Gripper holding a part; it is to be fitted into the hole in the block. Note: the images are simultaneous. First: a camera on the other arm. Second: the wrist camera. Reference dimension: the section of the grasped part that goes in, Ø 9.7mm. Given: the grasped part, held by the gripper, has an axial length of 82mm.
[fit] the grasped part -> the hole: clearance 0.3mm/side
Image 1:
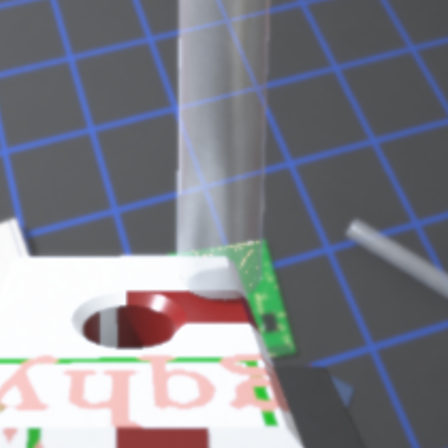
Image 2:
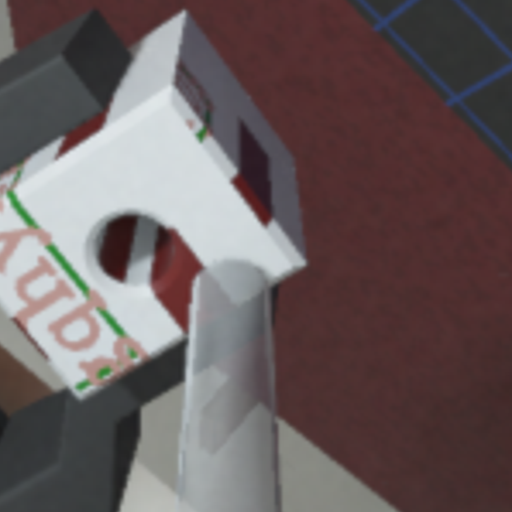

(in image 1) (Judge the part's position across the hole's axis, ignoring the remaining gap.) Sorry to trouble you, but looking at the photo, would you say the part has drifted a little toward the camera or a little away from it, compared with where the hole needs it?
away
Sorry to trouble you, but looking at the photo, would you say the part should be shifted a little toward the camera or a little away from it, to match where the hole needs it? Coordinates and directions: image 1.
toward
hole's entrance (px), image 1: [128, 318]
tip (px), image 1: [218, 281]
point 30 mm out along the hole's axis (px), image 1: [127, 41]
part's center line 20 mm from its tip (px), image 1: [222, 116]
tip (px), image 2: [231, 288]
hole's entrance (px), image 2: [133, 254]
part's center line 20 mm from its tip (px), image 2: [230, 375]
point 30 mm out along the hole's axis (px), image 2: [107, 386]
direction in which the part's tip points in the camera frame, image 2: [0.02, -0.31, 0.95]
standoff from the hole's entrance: 0.5 mm
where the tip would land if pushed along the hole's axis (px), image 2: [231, 286]
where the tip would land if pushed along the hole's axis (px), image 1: [218, 285]
